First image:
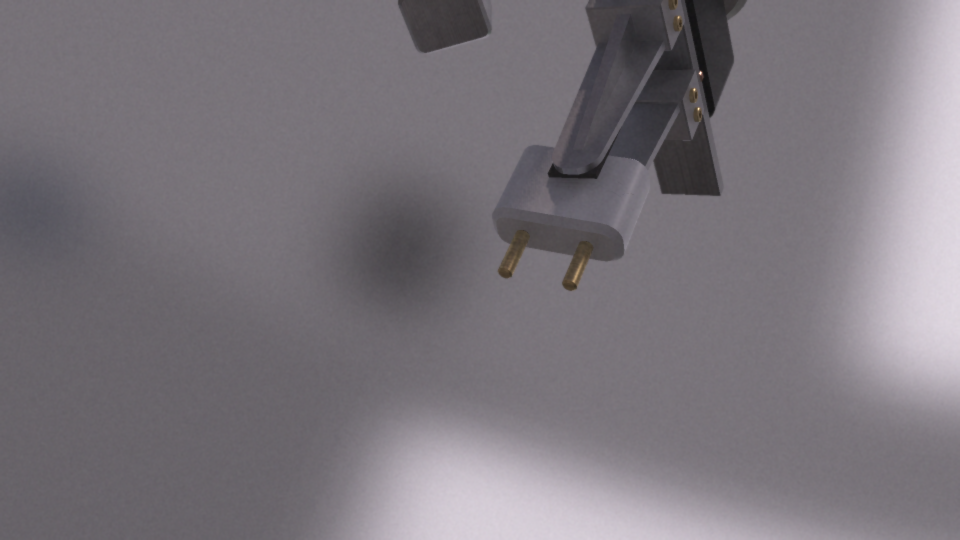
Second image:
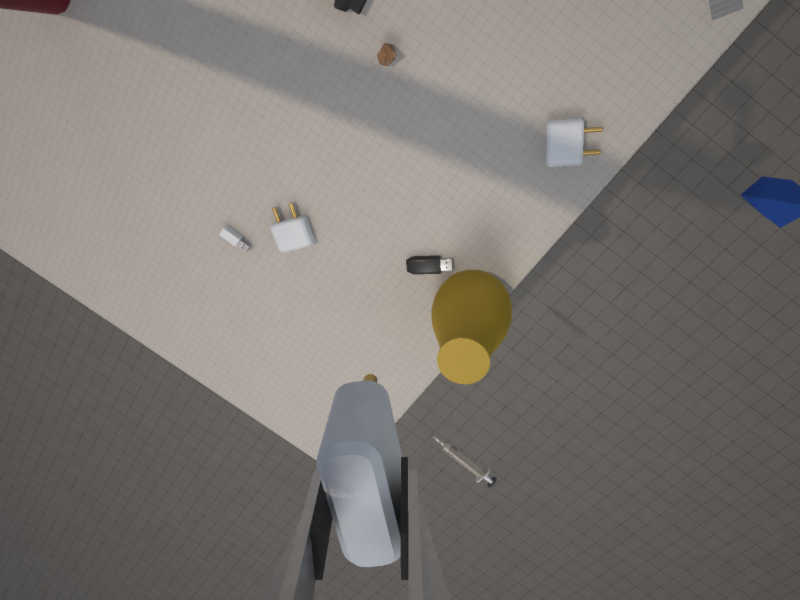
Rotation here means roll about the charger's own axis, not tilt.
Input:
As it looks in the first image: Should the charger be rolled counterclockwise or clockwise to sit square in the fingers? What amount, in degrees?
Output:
10° counterclockwise
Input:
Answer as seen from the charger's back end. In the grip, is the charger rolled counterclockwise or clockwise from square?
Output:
Counterclockwise
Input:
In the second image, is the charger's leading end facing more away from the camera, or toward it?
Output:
Away
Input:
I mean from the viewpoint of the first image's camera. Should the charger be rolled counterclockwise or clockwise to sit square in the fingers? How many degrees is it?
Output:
10° counterclockwise
